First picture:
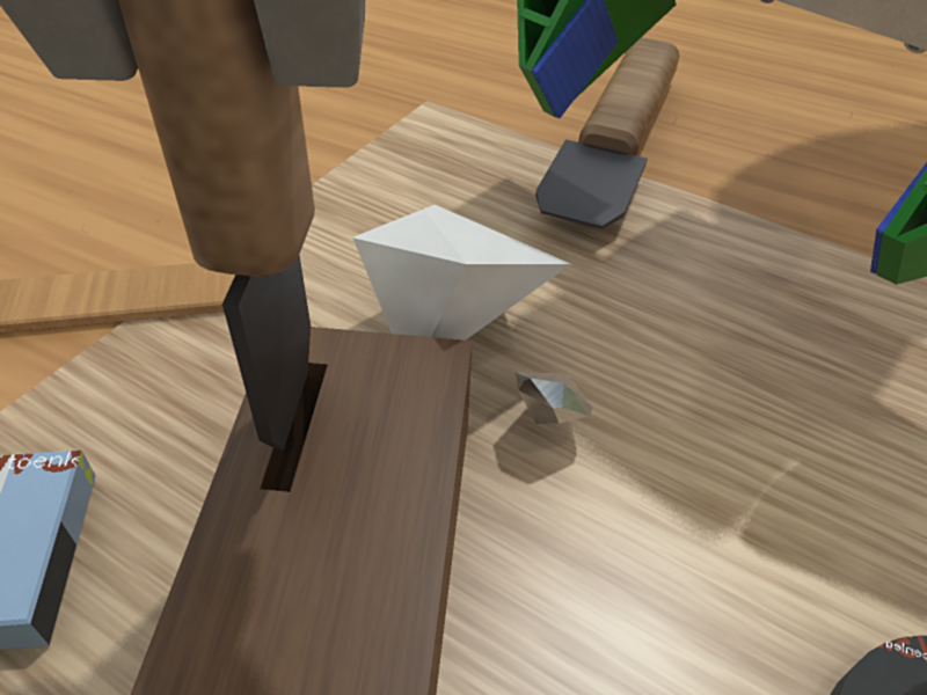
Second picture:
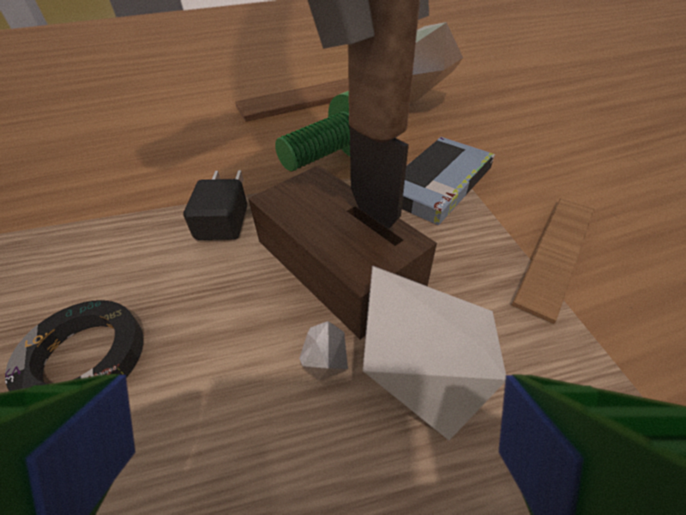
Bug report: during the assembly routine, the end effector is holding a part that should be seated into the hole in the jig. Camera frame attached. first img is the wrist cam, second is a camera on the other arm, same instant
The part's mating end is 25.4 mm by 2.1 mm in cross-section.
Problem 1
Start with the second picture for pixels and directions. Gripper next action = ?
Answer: It's lined up and straight, so guide it straight in.
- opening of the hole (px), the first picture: (296, 422)
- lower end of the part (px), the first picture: (293, 409)
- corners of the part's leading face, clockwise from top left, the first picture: (302, 372), (307, 372), (283, 450), (277, 449)
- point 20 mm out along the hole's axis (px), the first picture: (279, 343)
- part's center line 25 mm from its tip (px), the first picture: (271, 303)
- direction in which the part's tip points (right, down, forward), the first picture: [-0.03, 0.69, 0.73]
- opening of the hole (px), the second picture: (374, 225)
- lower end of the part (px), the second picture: (374, 217)
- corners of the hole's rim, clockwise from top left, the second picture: (346, 211), (355, 206), (404, 240), (395, 246)
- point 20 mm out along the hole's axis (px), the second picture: (376, 183)
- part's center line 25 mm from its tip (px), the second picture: (376, 162)
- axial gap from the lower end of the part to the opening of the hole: 4 mm
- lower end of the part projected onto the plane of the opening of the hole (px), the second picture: (373, 224)
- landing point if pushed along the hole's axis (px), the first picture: (295, 423)
